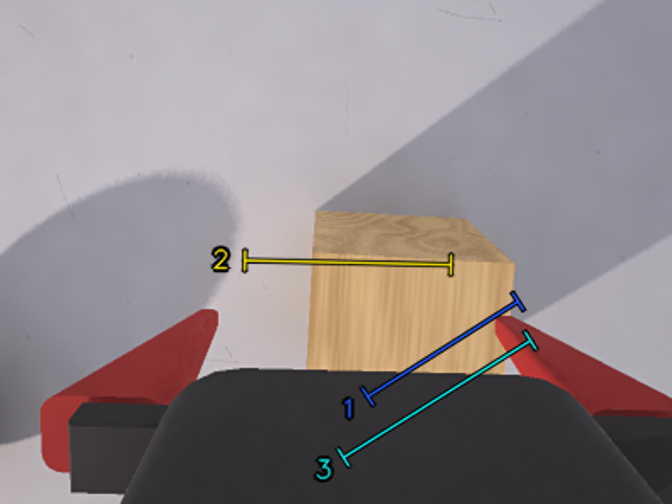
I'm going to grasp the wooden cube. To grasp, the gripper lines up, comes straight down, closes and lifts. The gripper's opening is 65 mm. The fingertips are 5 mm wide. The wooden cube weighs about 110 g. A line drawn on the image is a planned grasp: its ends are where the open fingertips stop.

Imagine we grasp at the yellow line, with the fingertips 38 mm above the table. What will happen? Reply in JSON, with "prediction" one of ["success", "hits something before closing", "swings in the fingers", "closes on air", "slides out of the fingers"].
{"prediction": "hits something before closing"}
